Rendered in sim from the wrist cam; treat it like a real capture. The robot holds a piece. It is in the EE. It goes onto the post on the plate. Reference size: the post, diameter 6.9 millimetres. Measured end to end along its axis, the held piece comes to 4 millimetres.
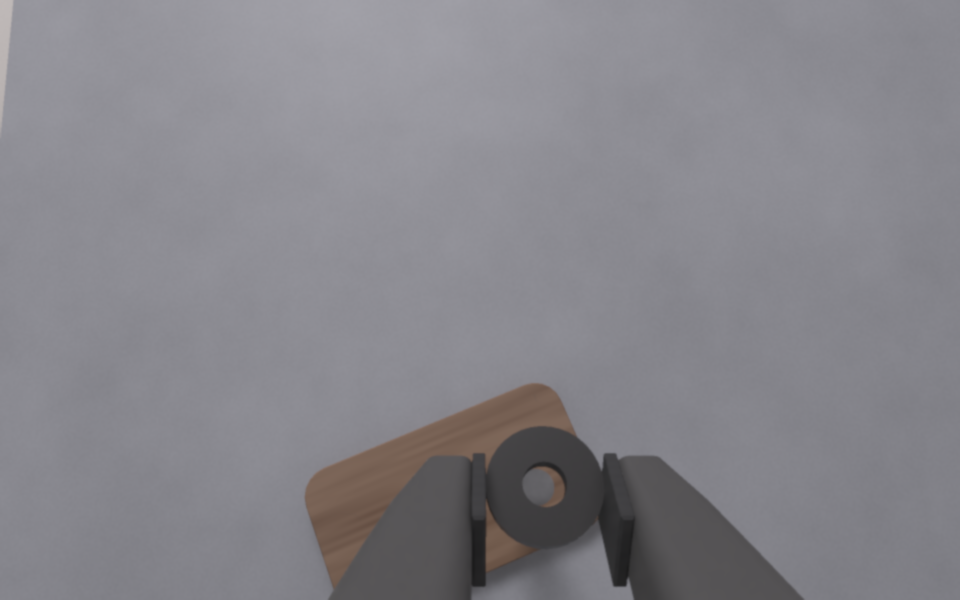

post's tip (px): [536, 487]
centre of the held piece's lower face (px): [542, 488]
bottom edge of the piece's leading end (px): [545, 549]
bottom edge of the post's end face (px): [536, 505]
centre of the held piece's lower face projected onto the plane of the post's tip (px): [540, 488]
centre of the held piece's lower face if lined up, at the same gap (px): [538, 487]

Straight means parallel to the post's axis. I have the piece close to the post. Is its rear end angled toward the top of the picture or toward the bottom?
Top

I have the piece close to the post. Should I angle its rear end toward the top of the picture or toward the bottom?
Bottom

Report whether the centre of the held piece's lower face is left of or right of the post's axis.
right

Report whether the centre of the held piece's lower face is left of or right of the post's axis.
right
